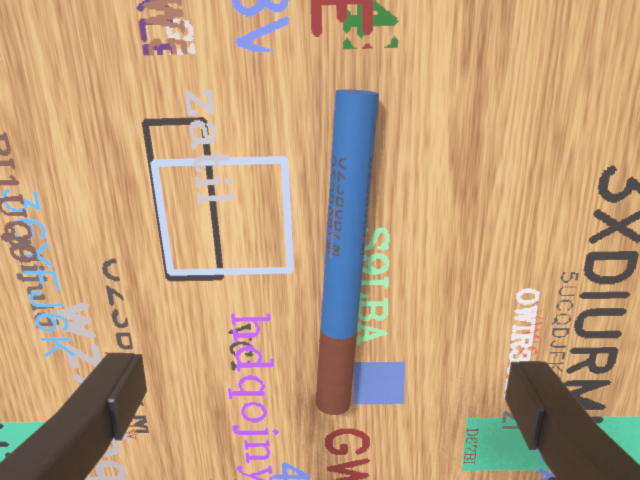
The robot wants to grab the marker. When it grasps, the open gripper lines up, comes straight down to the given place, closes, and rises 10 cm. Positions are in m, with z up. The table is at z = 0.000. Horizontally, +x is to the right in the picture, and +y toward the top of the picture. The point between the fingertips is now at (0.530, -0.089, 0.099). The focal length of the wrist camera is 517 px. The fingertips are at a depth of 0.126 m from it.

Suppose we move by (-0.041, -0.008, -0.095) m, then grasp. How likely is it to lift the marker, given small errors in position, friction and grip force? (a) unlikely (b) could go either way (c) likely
a
